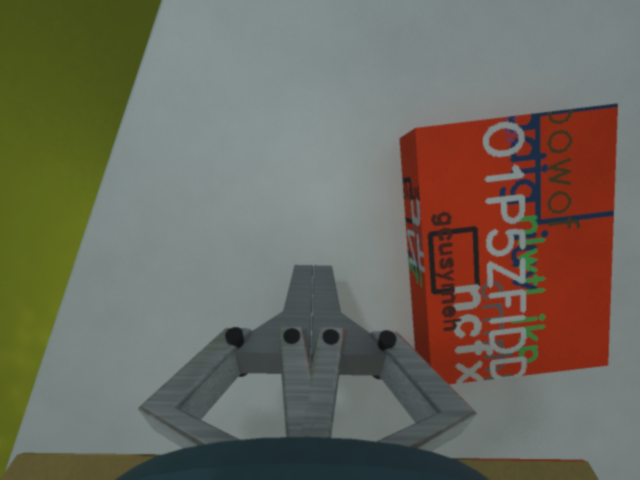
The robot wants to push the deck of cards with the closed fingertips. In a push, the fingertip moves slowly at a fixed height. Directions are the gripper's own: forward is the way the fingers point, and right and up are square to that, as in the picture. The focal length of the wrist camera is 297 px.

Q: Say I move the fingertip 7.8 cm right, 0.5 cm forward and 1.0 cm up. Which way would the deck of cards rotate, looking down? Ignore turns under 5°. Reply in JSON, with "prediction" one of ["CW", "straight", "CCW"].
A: {"prediction": "straight"}
